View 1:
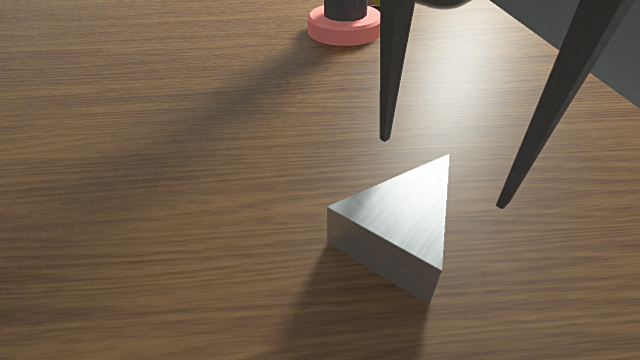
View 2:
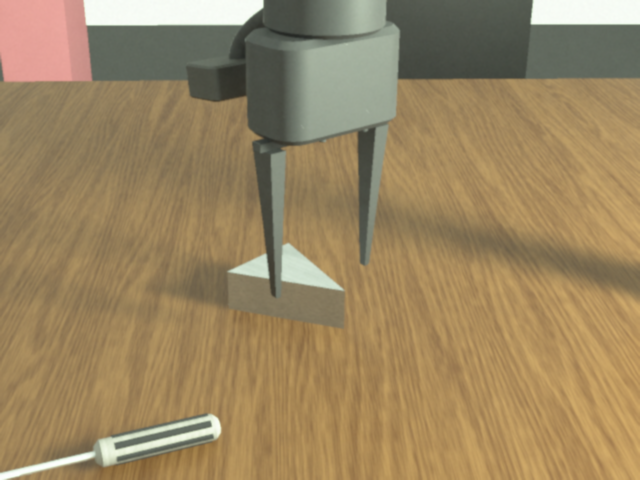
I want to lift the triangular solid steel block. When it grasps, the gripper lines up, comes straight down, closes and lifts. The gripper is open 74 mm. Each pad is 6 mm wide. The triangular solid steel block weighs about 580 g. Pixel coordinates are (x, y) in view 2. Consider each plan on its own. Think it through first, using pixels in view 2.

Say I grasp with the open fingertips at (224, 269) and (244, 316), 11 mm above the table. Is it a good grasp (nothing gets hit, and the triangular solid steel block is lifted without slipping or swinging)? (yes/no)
Way in: clear.
The fingers overlap it by 19 mm from their tips.
They meet a corner or a slope.
That's too steep for friction to hold.
Answer: no

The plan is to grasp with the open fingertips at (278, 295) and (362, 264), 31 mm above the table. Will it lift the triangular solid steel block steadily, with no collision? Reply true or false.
Way in: clear.
Between the pads: nothing. They close 2 mm short of it.
Answer: false

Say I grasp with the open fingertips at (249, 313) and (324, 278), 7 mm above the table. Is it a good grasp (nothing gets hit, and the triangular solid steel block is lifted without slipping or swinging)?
Way in: clear.
The fingers overlap it by 22 mm from their tips.
Width at the pads: 44 mm
Once gripped, the pads press on it about 20° from head-on.
Weight: about 580 g
Center of mass: (286, 286), 1 mm horizontally from the middle of where it's gripped
The pads can hold that.
Answer: Yes.

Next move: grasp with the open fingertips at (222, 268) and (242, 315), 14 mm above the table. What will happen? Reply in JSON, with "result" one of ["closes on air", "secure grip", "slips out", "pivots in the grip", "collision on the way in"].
Way in: clear.
The fingers overlap it by 16 mm from their tips.
They meet a corner or a slope.
That's too steep for friction to hold.
Answer: {"result": "slips out"}

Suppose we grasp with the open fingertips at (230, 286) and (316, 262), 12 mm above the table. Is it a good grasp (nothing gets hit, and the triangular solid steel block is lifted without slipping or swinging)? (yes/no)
Way in: clear.
The fingers overlap it by 18 mm from their tips.
They meet a corner or a slope.
That's too steep for friction to hold.
Answer: no

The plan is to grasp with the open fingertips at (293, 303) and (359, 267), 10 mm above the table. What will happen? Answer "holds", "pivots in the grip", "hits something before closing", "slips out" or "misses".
Way in: a finger hits the triangular solid steel block at (292, 282).
Answer: hits something before closing
